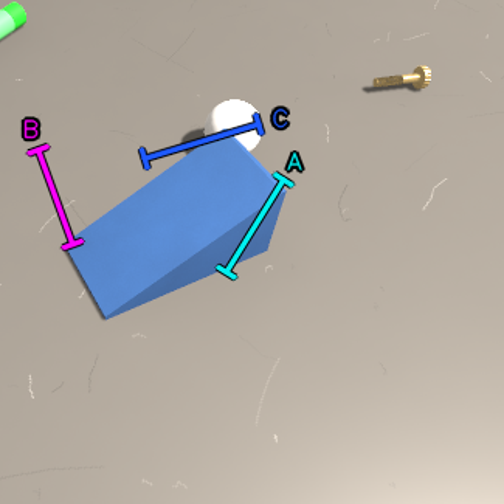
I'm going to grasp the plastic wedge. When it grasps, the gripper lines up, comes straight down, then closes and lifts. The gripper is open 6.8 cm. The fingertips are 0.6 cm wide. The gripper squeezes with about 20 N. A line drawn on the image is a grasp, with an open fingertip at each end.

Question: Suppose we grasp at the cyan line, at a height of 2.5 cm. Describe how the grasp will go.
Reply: It slips out as the fingers close.
